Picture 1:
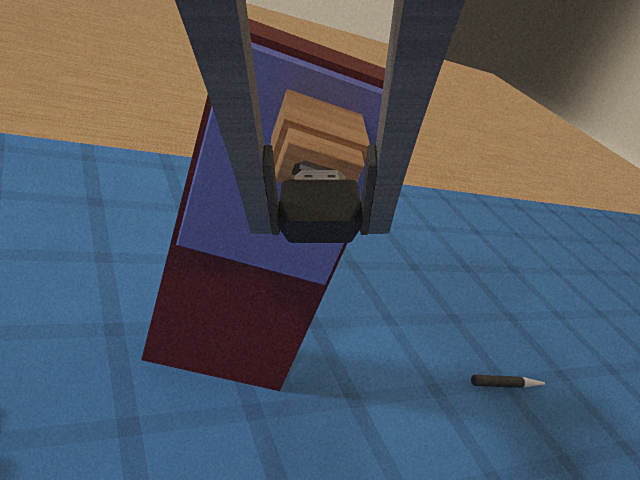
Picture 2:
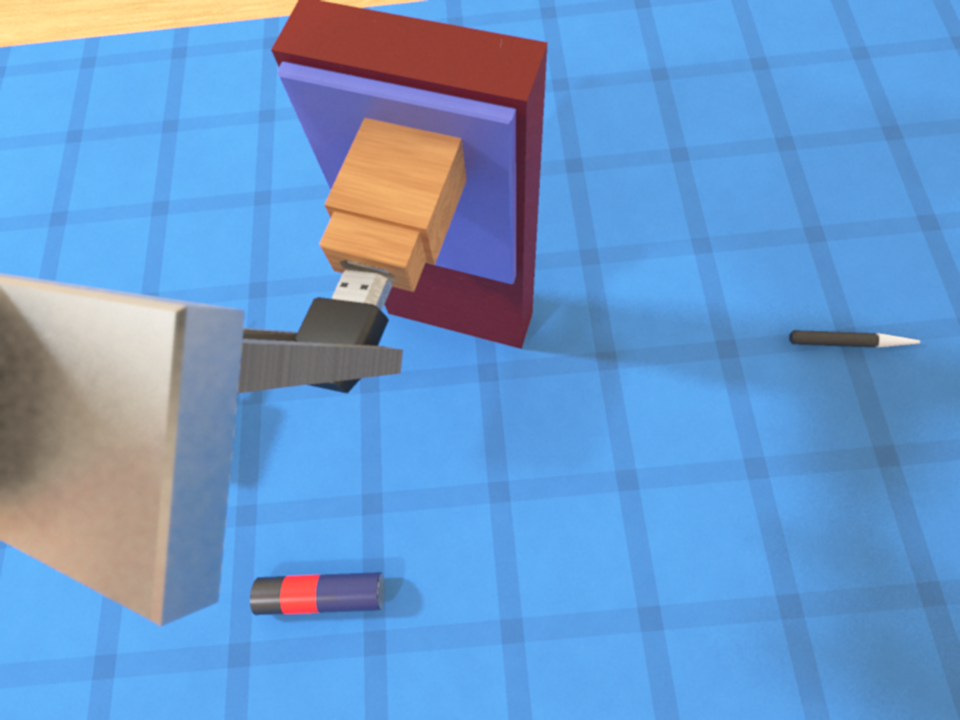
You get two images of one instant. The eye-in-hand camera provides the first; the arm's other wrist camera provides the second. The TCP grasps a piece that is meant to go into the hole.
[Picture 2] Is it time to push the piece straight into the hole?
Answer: Not yet. Twist the piece 20° clockwise, as seen from its tail end. Then guide it straight in.
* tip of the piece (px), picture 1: (319, 177)
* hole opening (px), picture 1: (319, 173)
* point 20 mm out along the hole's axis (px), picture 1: (320, 209)
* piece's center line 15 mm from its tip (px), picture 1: (319, 202)
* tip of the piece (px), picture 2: (365, 276)
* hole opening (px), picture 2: (367, 269)
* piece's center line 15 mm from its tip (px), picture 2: (341, 329)
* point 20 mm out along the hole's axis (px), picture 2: (337, 341)
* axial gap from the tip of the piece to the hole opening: 2 mm
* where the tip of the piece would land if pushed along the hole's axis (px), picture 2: (368, 270)
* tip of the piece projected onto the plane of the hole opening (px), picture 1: (319, 174)
